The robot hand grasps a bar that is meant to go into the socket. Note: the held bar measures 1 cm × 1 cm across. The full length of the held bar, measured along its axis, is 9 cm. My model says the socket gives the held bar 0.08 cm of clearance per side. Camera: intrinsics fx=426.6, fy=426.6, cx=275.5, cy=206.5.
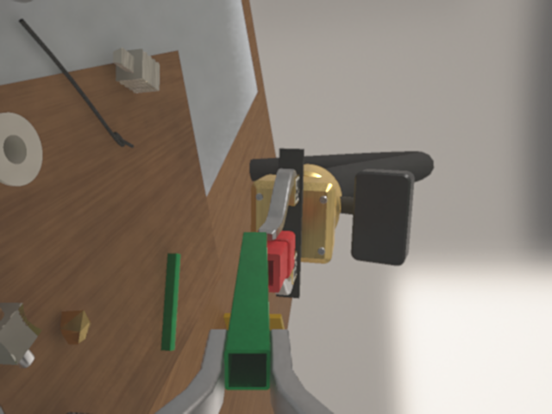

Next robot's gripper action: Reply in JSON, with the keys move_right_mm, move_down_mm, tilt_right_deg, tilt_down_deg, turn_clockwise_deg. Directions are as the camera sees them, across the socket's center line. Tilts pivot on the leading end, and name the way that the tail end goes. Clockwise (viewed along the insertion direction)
{"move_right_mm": 1.9, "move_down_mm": 13.5, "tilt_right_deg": -12, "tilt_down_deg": -3, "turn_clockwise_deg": 0}

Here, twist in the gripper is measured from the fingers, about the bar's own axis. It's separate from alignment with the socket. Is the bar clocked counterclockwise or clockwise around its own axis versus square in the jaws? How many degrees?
0.0°

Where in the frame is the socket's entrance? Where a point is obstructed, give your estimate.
(260, 272)

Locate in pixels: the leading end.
(254, 243)

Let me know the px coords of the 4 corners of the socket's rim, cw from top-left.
(247, 258), (273, 260), (273, 286), (247, 284)

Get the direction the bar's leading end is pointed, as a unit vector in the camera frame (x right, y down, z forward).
[-0.03, -0.23, 0.97]

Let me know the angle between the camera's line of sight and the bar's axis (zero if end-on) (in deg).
18.0

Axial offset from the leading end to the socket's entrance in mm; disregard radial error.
2 mm
